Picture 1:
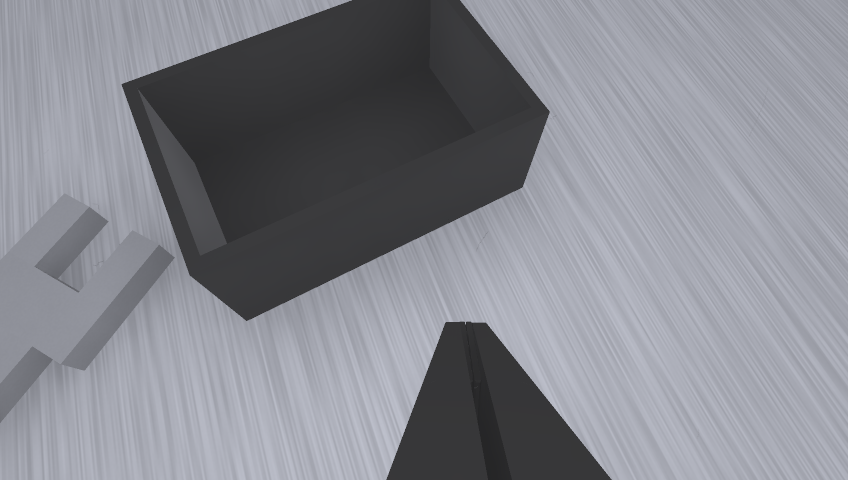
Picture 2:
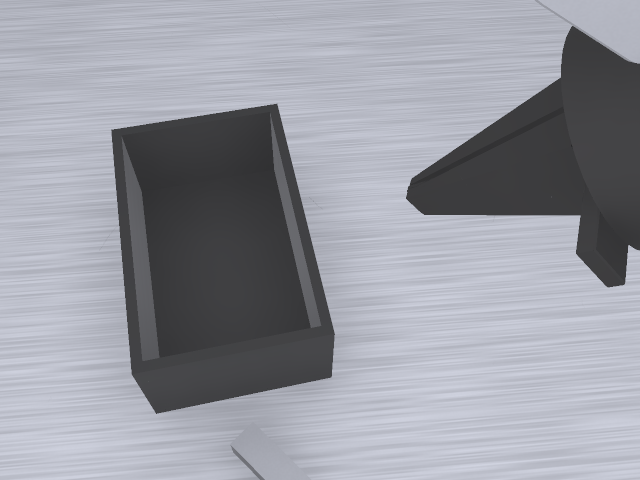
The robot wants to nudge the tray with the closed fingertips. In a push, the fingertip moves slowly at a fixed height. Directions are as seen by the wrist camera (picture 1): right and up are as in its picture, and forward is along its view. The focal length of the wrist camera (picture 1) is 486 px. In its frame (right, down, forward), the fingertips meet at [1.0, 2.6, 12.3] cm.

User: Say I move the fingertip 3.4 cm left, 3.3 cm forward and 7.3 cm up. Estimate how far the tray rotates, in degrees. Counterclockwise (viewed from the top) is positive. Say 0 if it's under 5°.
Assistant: 8

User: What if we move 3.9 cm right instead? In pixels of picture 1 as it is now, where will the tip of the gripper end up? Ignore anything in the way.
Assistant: [619, 341]

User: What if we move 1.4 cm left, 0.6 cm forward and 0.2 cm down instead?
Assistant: [410, 346]

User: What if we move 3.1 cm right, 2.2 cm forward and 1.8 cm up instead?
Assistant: [563, 265]

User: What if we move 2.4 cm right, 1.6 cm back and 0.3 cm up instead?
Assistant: [580, 342]

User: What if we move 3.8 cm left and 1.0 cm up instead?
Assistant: [314, 301]

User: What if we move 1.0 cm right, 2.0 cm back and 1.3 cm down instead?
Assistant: [521, 422]

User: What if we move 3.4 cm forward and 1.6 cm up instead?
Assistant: [455, 268]
